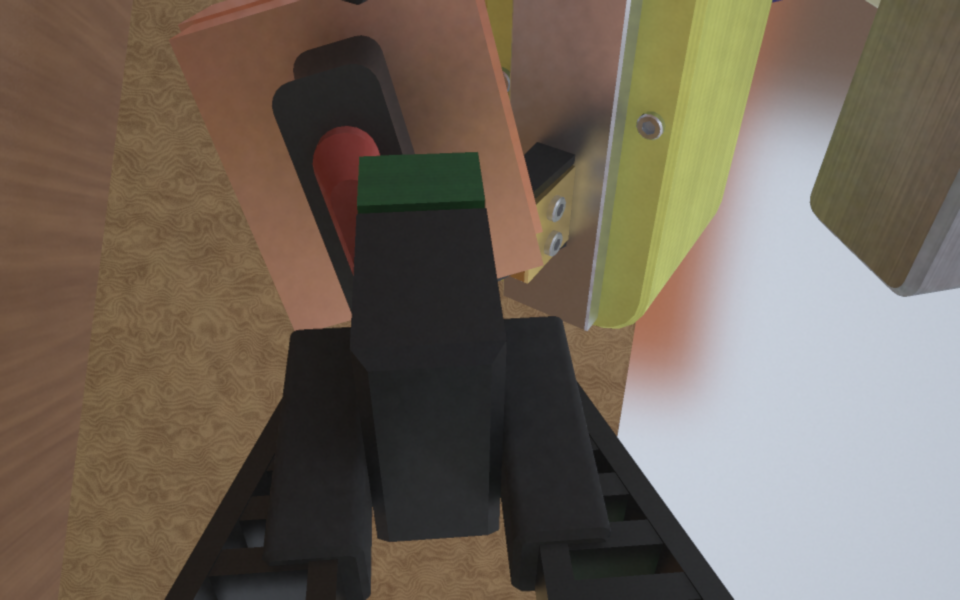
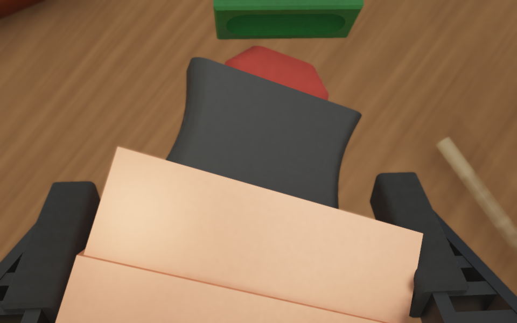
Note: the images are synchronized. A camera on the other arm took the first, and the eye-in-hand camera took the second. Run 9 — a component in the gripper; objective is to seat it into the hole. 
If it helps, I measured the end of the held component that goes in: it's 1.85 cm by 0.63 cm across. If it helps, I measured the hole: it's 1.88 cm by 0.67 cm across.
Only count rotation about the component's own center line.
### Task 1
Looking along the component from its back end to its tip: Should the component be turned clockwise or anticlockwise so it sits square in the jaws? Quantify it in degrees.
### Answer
14 deg anticlockwise

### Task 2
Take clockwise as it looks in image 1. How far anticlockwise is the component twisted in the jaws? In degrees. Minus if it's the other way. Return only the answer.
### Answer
14

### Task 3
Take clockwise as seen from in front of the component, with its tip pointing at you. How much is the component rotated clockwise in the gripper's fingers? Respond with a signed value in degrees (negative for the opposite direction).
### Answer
-14

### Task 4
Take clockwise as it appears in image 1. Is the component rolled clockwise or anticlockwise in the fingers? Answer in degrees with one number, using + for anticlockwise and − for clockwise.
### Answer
14
